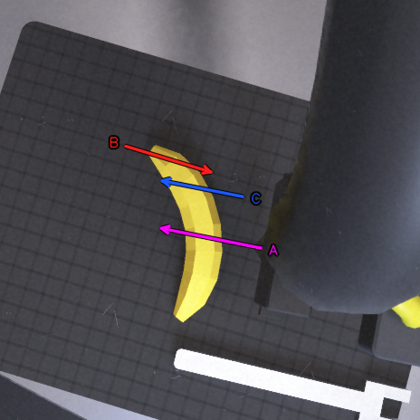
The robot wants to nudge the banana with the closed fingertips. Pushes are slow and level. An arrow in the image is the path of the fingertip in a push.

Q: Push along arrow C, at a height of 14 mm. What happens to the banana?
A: It slides, and turns counterclockwise by about 25° (seen from above).

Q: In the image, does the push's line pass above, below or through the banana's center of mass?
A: Above it

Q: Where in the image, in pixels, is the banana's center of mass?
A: (193, 228)

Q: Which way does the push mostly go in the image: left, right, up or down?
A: left

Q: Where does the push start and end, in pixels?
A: From (242, 196) to (162, 180)
